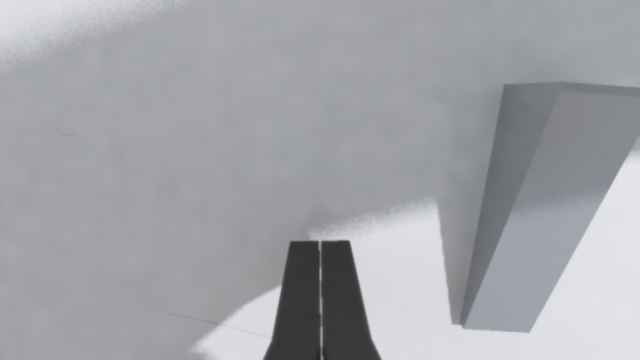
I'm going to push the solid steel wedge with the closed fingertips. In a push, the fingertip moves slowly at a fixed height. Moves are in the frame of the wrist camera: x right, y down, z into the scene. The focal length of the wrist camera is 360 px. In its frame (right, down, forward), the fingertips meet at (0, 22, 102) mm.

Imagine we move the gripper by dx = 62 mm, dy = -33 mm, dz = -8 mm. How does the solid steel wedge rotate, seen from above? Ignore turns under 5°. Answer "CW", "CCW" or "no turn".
CW
